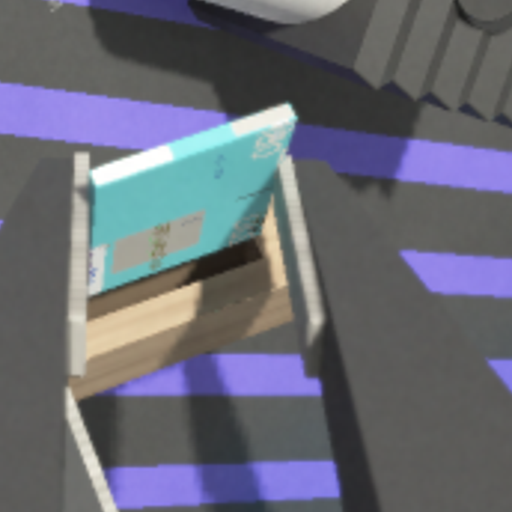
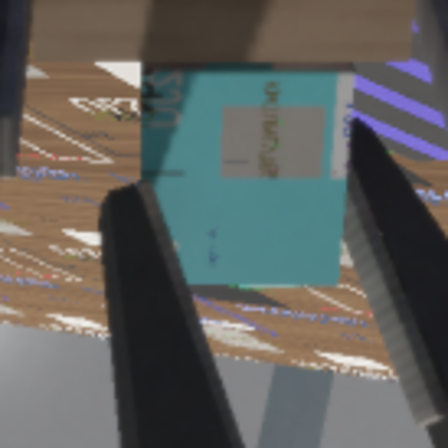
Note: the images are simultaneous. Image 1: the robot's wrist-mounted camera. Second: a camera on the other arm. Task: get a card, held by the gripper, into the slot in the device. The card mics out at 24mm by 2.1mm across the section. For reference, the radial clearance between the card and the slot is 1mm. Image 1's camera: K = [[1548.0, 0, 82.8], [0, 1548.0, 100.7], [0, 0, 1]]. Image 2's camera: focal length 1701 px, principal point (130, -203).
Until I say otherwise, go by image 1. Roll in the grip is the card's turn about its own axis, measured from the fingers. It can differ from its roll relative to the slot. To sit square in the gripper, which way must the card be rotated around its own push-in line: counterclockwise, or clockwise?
It must be rotated clockwise, by 22 degrees.
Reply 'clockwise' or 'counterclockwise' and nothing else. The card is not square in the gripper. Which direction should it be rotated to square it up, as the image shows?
clockwise
